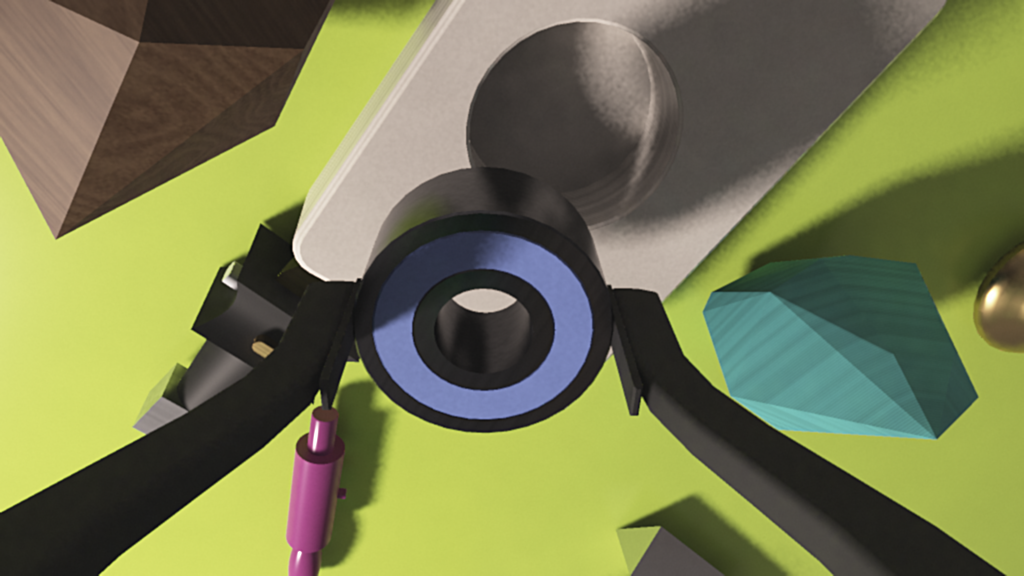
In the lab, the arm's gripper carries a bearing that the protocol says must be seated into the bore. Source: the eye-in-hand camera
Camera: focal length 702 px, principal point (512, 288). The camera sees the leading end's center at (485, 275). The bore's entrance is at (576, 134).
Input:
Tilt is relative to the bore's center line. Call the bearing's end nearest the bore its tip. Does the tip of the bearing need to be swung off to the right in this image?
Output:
No.

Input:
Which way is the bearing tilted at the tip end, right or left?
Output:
Right

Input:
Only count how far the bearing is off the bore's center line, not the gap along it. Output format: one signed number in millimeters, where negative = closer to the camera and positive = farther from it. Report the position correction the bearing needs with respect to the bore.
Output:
-9

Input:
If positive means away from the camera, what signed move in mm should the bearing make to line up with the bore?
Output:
-9 mm

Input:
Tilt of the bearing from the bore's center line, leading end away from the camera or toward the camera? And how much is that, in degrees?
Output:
Away, 5°

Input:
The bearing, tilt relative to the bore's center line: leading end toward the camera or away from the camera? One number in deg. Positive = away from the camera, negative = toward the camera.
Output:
5

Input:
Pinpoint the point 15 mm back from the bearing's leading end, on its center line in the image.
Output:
(483, 325)

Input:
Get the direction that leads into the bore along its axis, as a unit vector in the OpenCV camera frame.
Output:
[-0.13, -0.51, 0.85]

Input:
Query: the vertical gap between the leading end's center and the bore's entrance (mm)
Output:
19 mm

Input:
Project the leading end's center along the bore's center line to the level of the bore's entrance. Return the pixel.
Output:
(475, 223)

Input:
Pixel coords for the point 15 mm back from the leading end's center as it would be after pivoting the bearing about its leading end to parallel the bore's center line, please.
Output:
(495, 329)
